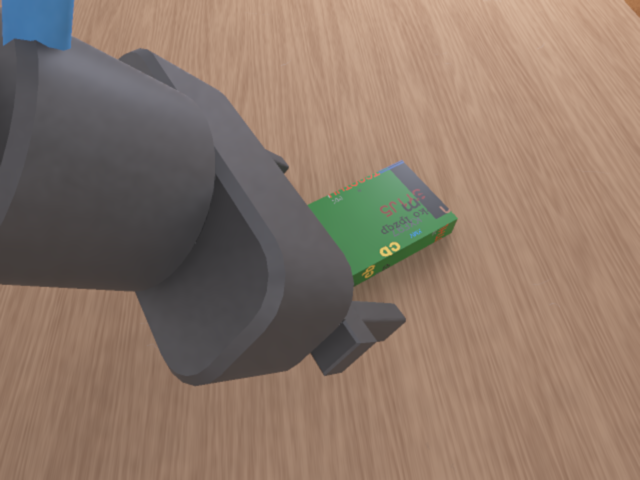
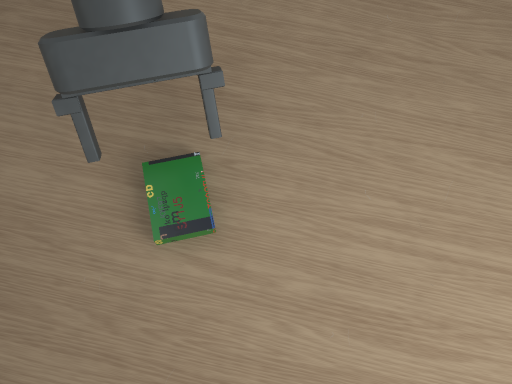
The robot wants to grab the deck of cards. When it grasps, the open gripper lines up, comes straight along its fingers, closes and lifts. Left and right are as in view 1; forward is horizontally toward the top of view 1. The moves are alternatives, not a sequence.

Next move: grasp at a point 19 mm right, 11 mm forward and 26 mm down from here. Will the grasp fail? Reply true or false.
false

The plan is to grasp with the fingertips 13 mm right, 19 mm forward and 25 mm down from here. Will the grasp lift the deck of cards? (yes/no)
yes

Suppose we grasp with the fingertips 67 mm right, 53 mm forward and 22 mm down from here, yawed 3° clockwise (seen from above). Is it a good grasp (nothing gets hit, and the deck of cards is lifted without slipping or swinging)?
Yes.

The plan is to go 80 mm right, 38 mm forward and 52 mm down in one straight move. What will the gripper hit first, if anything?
The table

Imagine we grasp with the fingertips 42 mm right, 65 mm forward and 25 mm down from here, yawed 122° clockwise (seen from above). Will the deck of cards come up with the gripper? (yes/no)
no

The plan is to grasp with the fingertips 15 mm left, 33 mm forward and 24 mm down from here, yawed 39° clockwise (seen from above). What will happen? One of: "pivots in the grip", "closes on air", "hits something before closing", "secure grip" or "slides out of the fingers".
slides out of the fingers

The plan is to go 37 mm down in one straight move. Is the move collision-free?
No

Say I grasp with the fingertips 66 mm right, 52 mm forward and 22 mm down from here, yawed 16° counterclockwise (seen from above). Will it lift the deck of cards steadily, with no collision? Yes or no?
Yes

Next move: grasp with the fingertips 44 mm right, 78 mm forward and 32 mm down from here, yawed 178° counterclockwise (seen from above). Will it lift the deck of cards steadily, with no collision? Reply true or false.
false

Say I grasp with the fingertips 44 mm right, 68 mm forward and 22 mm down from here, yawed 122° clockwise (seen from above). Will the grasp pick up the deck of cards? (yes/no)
no

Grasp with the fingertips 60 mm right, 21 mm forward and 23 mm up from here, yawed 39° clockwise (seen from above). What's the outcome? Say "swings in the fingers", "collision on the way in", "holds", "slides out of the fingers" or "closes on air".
closes on air

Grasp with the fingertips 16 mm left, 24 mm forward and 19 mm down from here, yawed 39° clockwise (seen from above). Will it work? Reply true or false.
false

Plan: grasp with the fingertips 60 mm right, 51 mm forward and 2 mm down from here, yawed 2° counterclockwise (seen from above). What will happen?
The fingers miss it, and close on air.

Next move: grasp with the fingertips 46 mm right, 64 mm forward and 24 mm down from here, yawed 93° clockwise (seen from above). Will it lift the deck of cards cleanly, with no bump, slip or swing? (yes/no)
no
